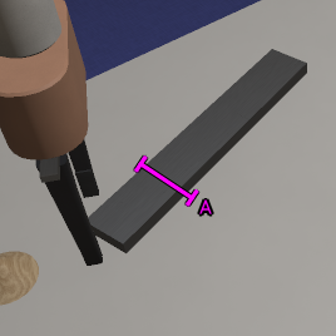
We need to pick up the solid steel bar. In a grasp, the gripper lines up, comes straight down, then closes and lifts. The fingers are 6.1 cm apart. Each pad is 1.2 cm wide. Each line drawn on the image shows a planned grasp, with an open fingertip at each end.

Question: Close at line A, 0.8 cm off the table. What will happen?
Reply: It swings in the fingers, since they grip too far from its center of mass.
